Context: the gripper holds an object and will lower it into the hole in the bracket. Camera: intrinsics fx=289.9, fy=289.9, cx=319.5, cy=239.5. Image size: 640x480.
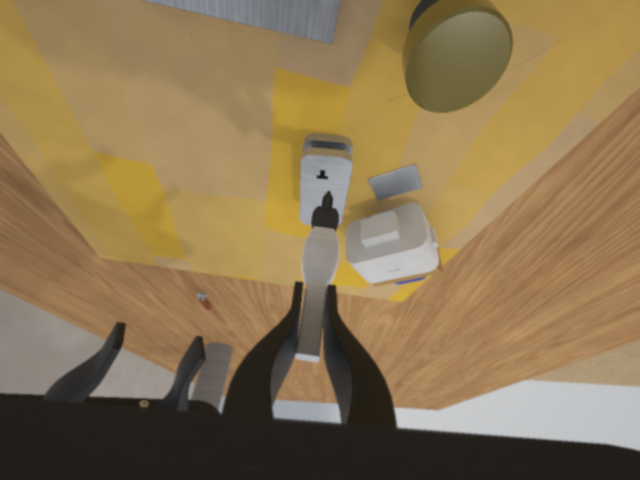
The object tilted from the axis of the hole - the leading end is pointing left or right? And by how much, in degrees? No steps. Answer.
2.7° right
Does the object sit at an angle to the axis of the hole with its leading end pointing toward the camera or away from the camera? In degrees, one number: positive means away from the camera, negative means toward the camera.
4.6
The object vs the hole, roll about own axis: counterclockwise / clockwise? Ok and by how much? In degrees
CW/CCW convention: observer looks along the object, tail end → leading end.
Hard to tell from this view: somewhere between 27.0° clockwise and 3.0° counterclockwise. A closer look or another angle would help.
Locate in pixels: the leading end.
(328, 192)
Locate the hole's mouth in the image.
(322, 174)
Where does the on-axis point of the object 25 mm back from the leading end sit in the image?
(324, 226)
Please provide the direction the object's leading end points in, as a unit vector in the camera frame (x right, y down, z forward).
[0.10, -0.76, 0.64]
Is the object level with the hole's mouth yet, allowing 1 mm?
No
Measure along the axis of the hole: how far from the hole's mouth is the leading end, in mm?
13.3 mm
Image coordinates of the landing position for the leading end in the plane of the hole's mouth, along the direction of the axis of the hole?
(329, 175)
